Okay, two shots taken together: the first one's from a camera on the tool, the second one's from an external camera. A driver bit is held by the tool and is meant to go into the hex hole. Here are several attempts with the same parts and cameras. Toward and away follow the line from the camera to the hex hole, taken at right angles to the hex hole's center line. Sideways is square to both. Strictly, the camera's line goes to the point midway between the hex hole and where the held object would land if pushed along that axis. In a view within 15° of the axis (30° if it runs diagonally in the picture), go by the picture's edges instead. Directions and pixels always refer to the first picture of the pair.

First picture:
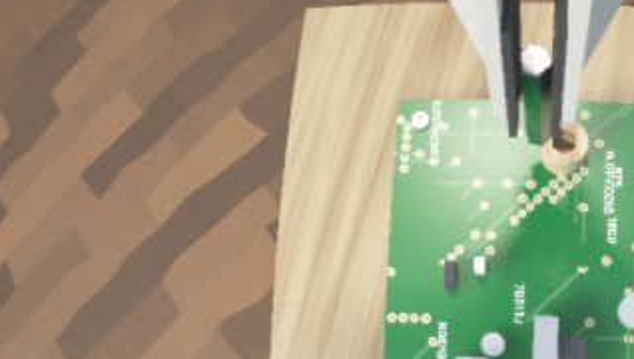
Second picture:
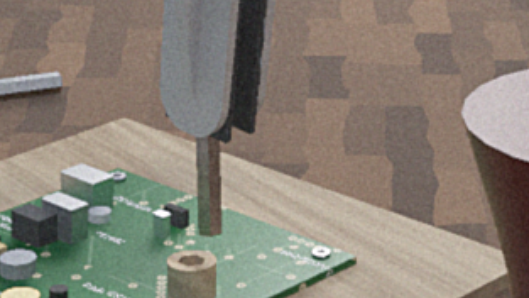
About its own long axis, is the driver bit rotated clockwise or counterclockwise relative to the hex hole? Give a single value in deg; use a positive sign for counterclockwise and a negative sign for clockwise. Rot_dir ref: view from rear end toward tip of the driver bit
16
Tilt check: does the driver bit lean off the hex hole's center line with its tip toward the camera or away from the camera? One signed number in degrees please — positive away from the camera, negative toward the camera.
4
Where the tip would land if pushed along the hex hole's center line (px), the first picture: [538, 141]

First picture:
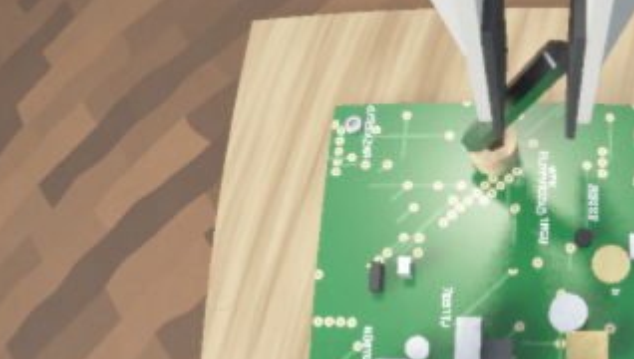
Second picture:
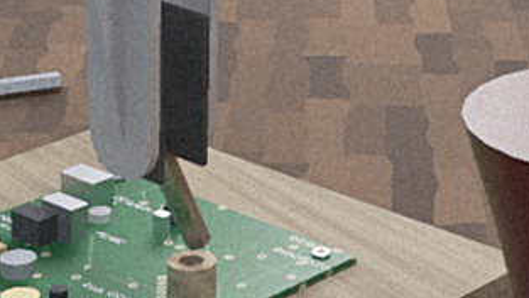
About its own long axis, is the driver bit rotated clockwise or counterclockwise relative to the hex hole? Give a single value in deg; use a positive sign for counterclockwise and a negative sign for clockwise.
-20
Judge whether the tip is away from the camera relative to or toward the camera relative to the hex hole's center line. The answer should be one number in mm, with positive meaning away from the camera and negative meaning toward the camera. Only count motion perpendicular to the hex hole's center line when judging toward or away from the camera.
-1
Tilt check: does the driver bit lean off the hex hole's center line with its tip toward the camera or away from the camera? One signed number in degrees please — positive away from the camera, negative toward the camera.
8
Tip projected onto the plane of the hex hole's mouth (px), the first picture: [474, 146]

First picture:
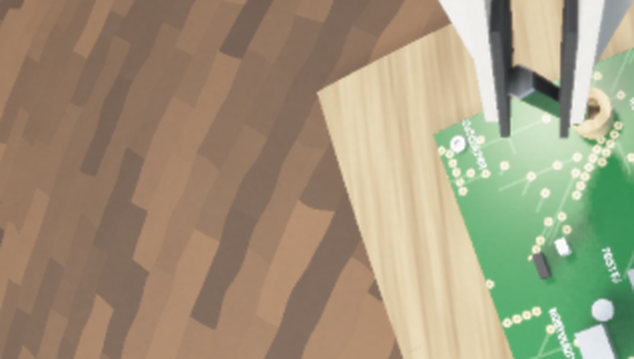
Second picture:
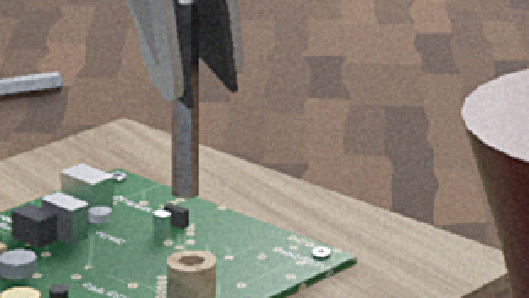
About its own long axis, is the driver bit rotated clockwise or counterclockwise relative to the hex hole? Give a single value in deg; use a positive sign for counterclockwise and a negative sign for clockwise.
-22
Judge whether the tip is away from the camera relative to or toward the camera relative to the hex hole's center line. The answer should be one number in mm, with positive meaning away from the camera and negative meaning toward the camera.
-4
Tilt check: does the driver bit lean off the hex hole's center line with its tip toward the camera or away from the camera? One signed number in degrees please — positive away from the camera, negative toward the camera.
6
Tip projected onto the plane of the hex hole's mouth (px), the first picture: [585, 128]

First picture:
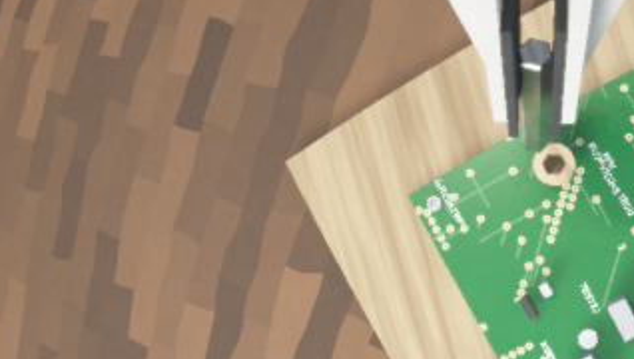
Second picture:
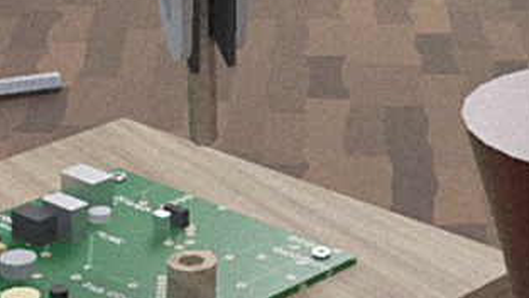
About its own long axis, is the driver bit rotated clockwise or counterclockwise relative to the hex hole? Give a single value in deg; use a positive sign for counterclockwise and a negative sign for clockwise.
-13
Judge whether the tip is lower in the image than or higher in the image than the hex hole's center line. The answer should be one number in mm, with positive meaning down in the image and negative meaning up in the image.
-3
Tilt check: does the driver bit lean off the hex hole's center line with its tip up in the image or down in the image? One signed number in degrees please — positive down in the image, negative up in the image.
14
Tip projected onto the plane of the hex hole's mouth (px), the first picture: [548, 151]

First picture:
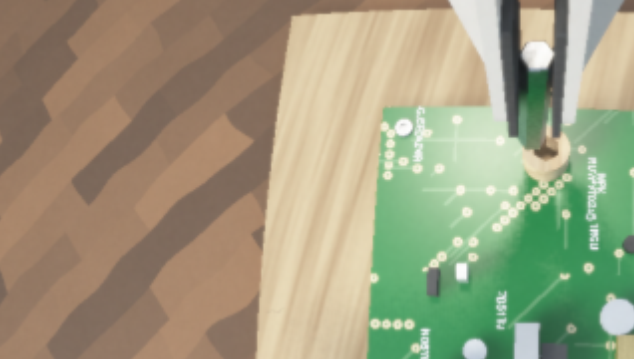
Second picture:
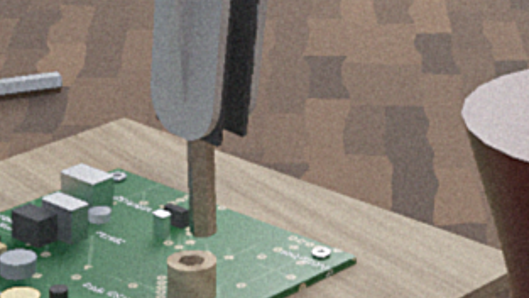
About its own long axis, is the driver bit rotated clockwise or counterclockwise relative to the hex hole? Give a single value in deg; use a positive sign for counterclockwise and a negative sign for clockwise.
-24
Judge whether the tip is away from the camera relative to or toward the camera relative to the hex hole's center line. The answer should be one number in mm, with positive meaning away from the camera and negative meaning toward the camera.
0
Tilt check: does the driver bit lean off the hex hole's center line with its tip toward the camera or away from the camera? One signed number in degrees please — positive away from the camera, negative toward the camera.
1
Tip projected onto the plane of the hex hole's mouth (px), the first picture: [531, 146]

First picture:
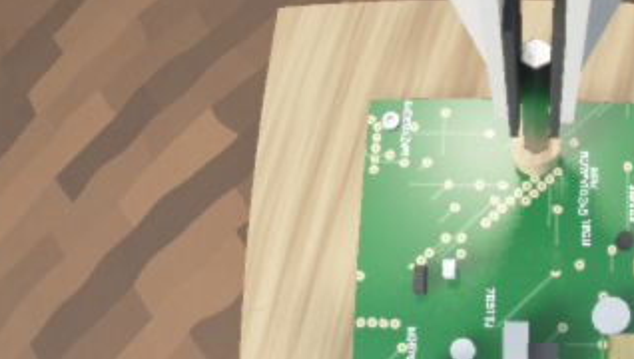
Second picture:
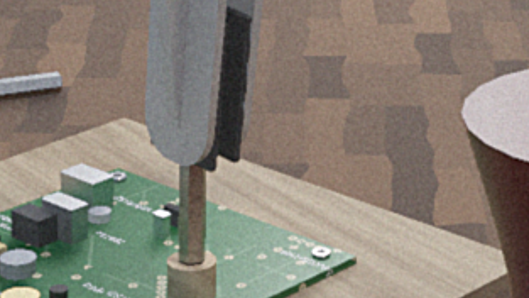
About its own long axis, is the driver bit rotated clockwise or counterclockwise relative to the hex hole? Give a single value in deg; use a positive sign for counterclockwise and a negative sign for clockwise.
0
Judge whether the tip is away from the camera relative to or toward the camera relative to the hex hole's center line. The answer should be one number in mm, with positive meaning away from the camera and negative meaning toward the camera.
0
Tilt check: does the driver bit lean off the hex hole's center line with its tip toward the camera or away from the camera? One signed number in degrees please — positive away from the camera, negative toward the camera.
0
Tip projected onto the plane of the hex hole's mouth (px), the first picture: [535, 141]
